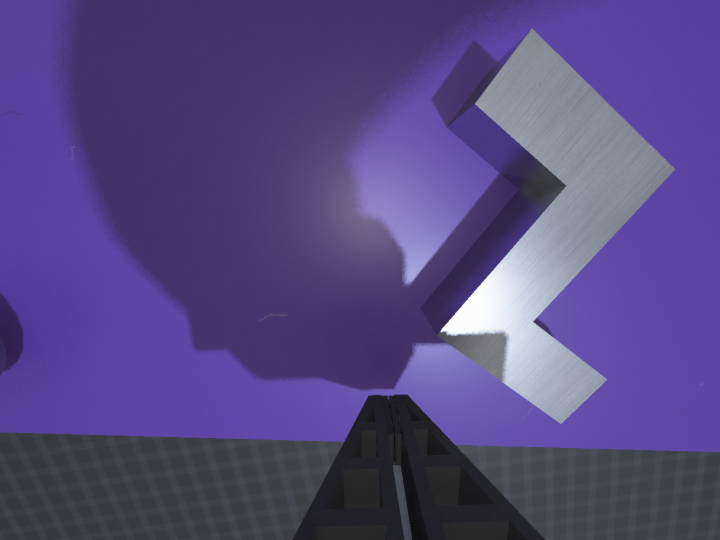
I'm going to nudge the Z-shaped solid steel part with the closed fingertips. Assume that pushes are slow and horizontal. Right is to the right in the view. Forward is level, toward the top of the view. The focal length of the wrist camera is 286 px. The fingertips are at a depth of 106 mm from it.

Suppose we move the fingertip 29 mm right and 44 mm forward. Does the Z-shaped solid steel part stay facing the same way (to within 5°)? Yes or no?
Yes

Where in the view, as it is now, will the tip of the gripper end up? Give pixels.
(478, 295)

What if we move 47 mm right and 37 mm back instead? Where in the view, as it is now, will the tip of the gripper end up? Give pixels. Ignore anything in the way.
(504, 487)
